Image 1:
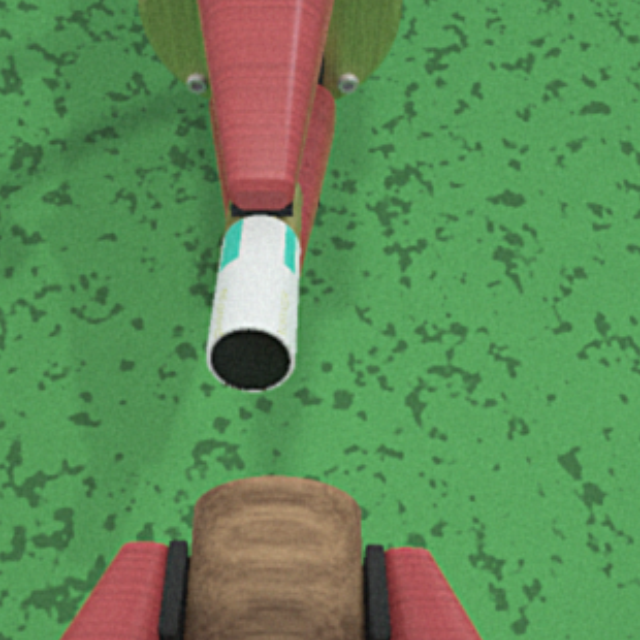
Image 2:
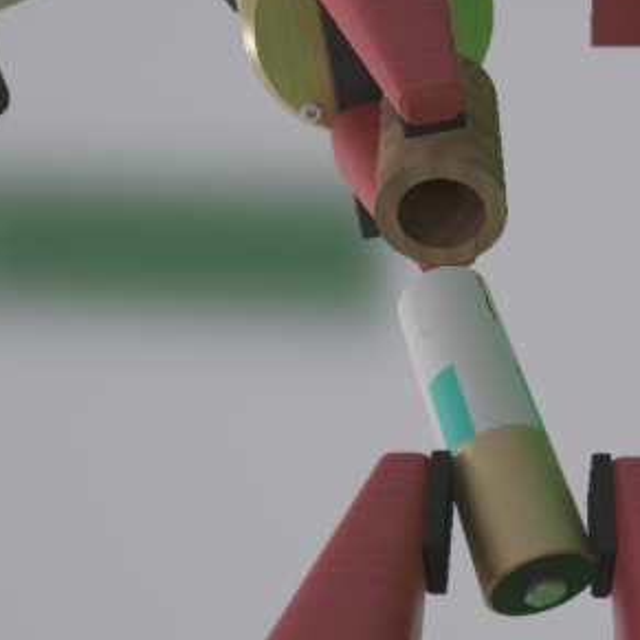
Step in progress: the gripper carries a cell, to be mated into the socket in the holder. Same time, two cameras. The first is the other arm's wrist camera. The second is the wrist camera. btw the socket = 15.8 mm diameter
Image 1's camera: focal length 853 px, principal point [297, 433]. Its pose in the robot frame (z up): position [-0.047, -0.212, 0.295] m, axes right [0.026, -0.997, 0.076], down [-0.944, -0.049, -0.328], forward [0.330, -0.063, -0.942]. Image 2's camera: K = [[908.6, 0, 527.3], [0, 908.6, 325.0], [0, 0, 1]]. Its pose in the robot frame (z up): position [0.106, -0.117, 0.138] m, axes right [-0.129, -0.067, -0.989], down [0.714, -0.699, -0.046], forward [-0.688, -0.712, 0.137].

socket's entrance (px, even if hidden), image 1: [277, 515]
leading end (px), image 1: [250, 361]
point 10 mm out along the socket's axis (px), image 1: [279, 453]
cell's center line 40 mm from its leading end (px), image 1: [263, 223]
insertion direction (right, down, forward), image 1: [-0.01, 0.86, -0.51]
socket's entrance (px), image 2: [441, 214]
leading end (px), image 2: [443, 299]
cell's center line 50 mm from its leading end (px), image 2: [543, 586]
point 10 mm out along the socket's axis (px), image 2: [441, 251]
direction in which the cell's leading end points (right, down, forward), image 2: [-0.30, -0.69, 0.66]
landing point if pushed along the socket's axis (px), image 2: [442, 192]
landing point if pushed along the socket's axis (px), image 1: [243, 515]
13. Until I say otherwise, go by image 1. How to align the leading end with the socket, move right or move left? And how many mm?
right, 4.9 mm
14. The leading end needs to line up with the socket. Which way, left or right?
right
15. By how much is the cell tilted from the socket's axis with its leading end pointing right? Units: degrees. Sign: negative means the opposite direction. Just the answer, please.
-2
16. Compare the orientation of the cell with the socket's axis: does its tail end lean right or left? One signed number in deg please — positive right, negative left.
2
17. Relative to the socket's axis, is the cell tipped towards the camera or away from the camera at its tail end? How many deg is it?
away, 13°
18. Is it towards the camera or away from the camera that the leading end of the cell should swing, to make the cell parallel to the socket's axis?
away
